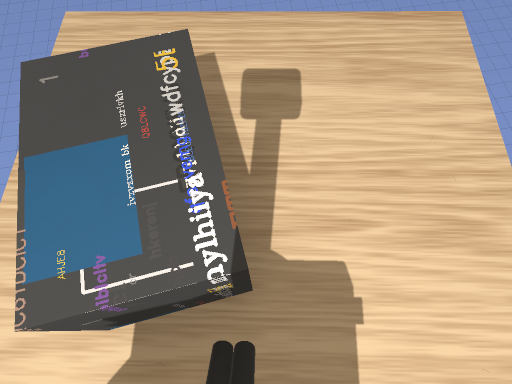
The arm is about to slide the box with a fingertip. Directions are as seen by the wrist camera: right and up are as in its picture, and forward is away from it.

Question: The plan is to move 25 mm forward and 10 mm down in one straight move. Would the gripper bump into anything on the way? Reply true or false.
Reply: false

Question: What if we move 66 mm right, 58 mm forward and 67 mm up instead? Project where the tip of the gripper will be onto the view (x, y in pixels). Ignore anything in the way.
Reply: (360, 178)
